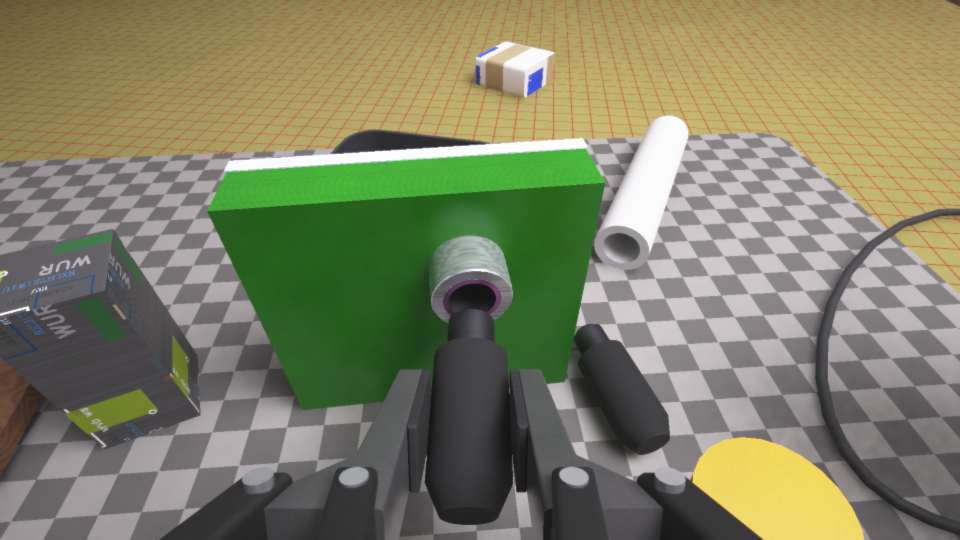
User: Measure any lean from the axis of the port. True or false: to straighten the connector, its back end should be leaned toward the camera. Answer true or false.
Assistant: true
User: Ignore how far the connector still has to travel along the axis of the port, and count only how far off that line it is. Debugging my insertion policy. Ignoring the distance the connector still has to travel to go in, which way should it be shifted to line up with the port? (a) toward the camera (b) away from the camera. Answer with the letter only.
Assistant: a
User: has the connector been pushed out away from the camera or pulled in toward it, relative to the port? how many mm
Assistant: pushed out away from the camera, 6 mm
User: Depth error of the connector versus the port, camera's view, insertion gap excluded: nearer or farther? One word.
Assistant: farther
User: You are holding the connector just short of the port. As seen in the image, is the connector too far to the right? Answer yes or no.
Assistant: No
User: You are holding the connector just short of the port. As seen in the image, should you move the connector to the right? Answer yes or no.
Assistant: Yes
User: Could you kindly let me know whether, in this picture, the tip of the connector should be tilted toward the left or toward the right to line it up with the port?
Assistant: The tip should be tilted toward the left.
